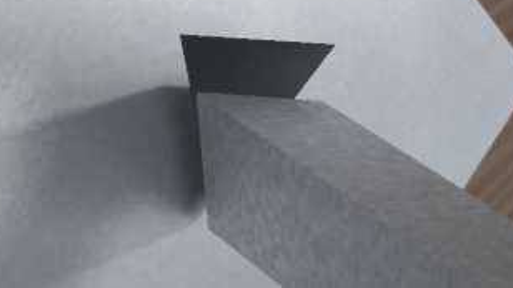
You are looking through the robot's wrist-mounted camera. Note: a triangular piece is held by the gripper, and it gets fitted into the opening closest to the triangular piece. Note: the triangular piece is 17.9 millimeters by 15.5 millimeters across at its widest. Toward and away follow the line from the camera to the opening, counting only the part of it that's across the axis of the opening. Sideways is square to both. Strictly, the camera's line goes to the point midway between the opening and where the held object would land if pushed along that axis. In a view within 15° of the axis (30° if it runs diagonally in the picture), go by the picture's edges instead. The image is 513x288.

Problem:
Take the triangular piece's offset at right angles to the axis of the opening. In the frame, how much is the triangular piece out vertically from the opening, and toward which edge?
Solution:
4.4 mm, toward the bottom edge
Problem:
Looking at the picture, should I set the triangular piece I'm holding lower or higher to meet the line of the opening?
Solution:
higher
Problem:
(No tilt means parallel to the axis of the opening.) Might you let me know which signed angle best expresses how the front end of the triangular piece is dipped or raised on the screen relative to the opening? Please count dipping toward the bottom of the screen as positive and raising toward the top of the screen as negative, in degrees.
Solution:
-5°
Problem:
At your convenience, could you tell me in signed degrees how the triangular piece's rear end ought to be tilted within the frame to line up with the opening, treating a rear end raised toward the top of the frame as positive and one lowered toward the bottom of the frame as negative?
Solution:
+5°
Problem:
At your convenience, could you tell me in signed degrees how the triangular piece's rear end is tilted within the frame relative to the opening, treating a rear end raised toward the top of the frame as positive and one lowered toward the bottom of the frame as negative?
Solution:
-5°
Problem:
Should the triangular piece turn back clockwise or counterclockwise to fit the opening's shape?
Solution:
counterclockwise
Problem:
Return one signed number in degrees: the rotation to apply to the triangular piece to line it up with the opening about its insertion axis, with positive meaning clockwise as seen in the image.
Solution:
-3
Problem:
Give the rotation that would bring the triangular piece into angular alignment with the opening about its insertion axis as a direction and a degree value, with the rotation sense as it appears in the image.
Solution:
anticlockwise 3 deg
